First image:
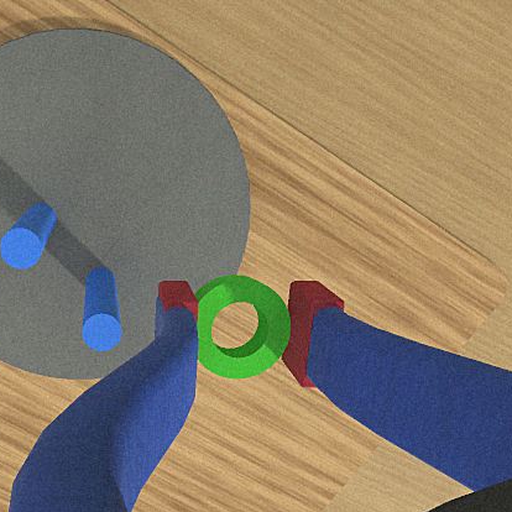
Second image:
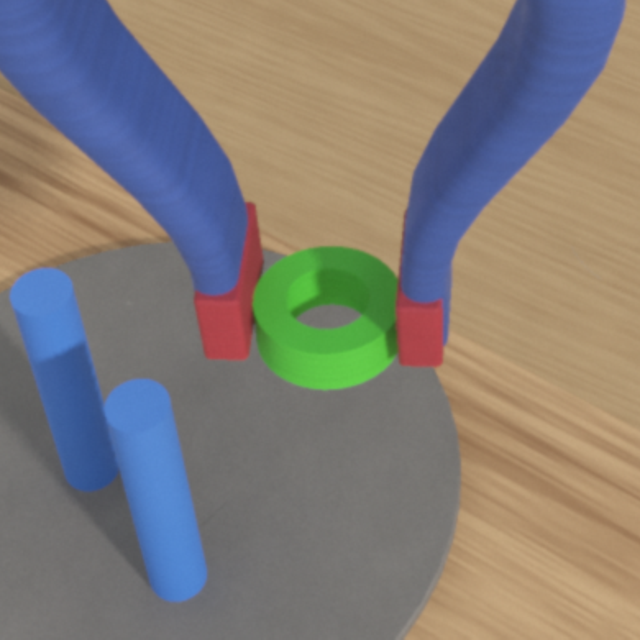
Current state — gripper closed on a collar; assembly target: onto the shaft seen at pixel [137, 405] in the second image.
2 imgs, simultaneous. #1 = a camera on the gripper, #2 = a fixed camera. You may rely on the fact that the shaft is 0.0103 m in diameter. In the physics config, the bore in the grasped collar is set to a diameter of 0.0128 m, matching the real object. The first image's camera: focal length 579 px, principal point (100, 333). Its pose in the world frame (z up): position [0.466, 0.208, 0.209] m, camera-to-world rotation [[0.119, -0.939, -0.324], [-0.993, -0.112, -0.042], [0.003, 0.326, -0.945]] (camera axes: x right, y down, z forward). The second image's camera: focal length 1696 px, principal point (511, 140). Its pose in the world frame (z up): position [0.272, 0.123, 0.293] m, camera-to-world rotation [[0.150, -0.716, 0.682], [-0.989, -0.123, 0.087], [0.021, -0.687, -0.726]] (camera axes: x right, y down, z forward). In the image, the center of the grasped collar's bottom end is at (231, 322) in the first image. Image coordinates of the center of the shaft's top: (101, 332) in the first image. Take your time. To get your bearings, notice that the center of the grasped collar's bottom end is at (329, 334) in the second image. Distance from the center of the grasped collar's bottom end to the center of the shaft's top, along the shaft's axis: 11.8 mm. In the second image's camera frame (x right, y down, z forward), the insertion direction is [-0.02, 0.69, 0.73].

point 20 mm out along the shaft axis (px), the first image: (102, 360)
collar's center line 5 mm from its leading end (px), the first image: (236, 327)
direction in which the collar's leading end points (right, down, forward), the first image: [-0.01, -0.24, 0.97]
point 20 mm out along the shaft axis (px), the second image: (118, 329)
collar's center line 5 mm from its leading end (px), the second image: (328, 312)
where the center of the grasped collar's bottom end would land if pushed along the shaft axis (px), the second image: (334, 378)
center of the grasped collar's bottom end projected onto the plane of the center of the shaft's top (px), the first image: (221, 308)
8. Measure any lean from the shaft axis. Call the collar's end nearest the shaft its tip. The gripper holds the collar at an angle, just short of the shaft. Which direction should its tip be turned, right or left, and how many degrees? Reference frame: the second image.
Right, 2 degrees
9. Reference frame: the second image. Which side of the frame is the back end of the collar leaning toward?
Right
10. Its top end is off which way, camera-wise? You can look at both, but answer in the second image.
Away from the camera.
